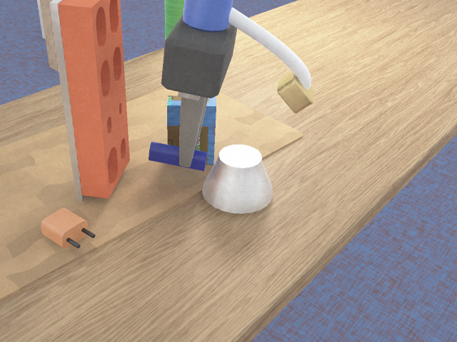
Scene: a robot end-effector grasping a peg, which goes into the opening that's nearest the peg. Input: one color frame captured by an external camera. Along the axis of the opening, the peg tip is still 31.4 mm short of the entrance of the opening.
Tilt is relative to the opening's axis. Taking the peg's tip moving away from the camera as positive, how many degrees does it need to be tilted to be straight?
5°

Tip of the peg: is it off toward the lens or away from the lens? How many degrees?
Toward the lens, 5°

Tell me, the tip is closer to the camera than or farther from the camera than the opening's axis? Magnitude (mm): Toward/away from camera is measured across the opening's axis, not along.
Unclear from this view: somewhere between 11.0 mm closer and 6.0 mm farther. A closer look or another angle would help.

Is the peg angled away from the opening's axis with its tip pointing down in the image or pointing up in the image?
Up

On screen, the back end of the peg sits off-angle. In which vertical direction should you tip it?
Up

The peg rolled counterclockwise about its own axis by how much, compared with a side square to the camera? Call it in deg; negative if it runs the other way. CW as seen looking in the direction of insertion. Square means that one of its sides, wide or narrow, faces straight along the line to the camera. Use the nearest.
34

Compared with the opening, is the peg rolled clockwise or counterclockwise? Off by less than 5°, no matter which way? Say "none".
none
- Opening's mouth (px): (123, 149)
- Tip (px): (150, 150)
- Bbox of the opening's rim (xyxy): [120, 138, 125, 159]
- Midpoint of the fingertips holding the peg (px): (186, 160)
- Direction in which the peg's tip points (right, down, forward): [-0.98, -0.19, -0.01]
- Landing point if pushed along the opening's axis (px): (123, 147)
